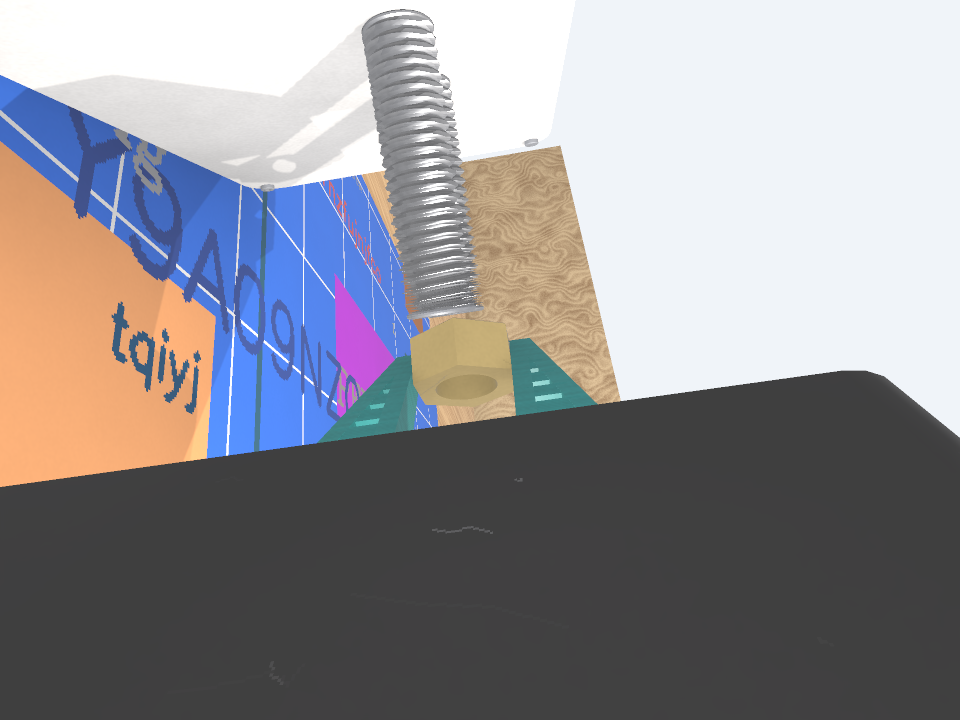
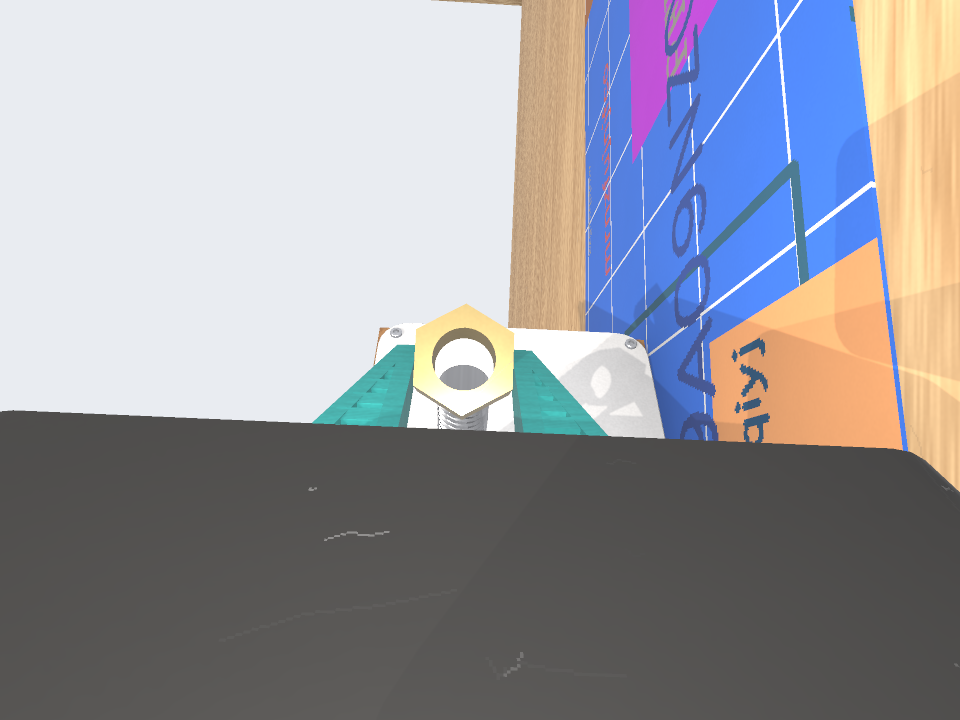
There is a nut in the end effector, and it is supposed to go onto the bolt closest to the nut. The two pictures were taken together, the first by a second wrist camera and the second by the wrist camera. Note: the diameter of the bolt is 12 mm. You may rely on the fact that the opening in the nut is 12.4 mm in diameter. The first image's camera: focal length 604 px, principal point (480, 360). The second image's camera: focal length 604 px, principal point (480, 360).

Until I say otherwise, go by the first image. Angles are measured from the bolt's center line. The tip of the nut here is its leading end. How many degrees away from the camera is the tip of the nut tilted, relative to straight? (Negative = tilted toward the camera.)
30°

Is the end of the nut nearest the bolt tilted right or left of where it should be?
right

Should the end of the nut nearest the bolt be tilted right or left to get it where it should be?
left
